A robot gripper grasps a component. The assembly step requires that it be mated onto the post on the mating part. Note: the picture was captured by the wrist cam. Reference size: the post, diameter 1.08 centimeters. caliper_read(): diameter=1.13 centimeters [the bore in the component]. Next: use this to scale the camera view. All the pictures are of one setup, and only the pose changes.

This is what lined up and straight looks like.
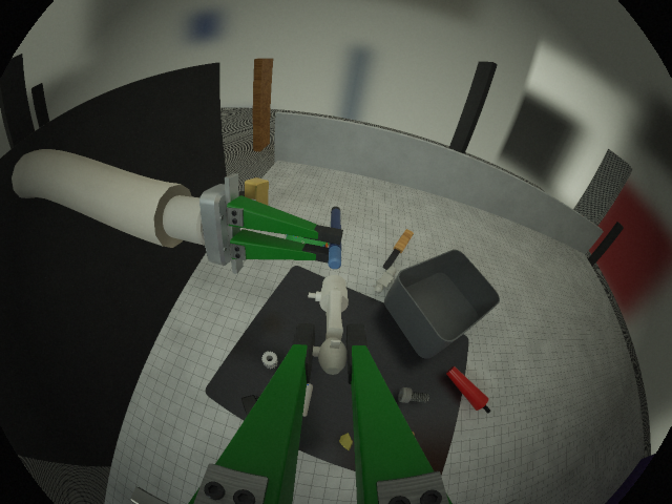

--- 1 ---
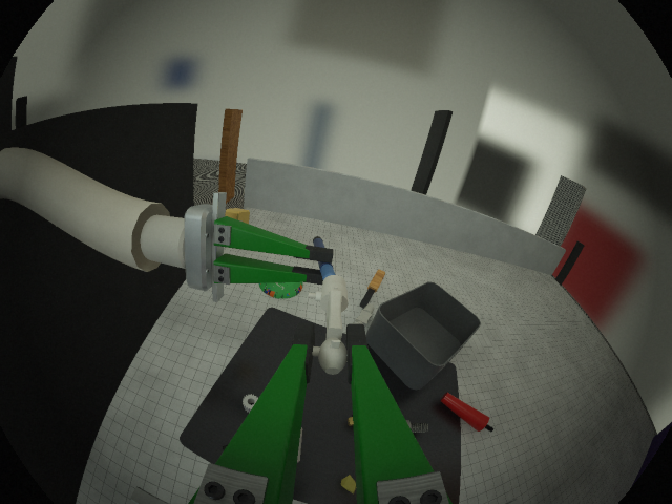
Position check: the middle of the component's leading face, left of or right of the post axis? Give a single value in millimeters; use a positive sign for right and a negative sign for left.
2.0

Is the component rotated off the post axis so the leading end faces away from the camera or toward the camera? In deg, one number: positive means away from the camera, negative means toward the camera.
-10.7

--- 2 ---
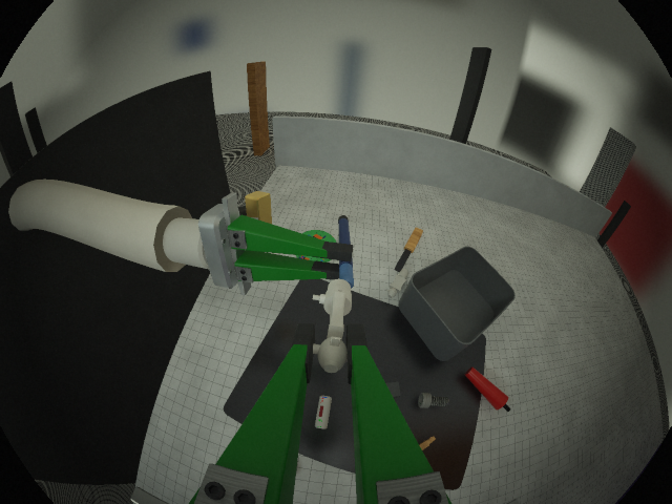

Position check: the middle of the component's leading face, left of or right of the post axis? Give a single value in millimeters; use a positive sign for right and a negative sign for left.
-5.9

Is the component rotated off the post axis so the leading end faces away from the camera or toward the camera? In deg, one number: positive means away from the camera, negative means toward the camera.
5.7

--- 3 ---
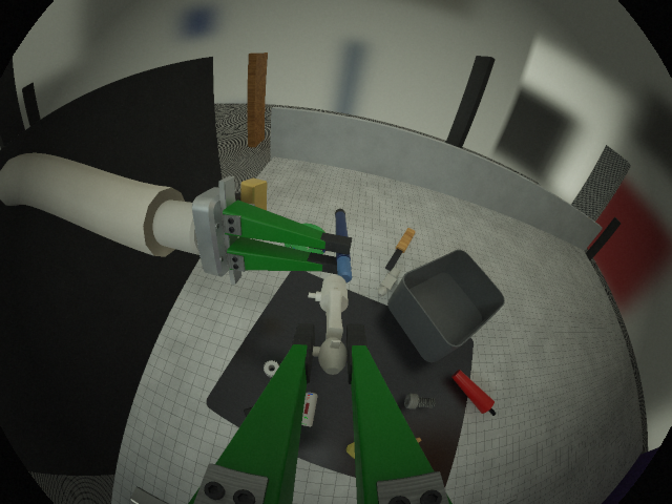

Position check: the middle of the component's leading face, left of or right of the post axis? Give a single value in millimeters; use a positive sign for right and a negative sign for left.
-7.9

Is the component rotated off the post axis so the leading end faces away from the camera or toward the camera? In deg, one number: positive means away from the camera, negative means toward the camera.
1.4

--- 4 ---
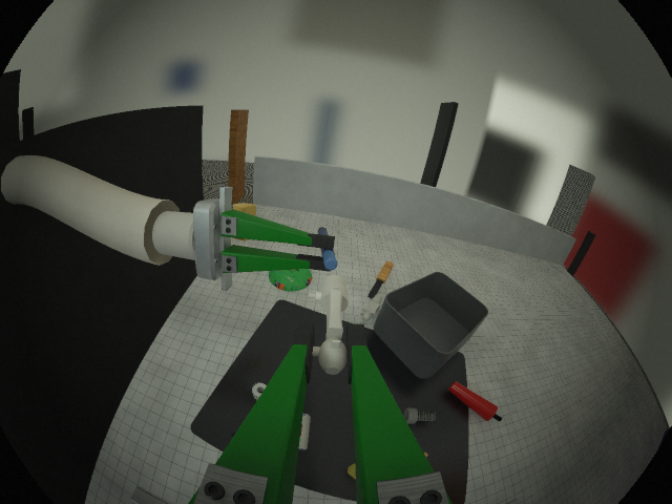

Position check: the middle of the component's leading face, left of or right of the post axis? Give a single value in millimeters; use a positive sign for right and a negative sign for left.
-1.2

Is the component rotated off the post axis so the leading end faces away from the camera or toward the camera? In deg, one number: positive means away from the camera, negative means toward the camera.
-11.4

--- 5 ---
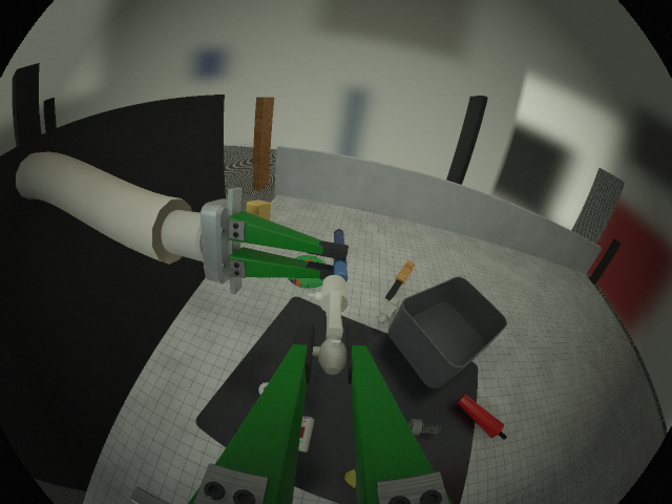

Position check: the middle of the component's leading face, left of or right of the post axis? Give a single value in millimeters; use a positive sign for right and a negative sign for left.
-5.0

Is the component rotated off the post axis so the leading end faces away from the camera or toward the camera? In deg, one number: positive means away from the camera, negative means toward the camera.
-10.2

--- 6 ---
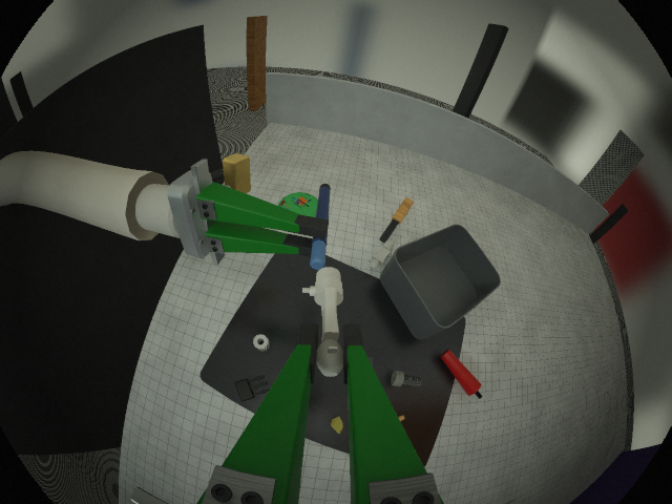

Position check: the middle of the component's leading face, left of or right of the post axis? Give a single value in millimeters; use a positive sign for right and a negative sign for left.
8.2

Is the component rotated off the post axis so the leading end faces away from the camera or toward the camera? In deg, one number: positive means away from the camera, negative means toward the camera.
0.3

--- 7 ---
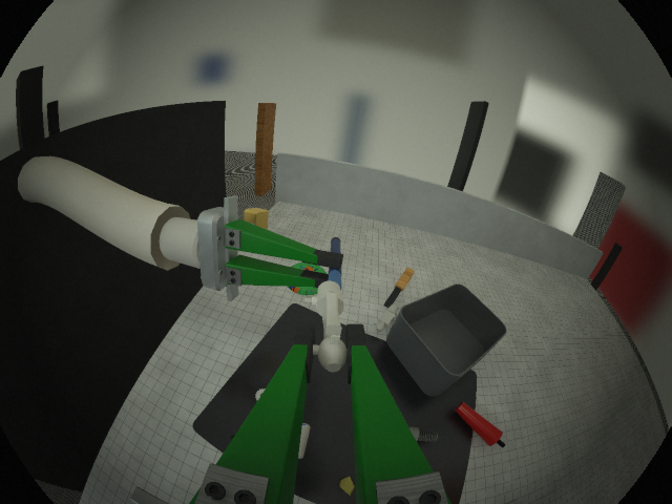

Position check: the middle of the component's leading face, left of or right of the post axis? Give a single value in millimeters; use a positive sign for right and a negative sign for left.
-4.0

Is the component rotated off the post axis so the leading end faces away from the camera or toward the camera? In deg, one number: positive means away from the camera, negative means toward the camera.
-4.3
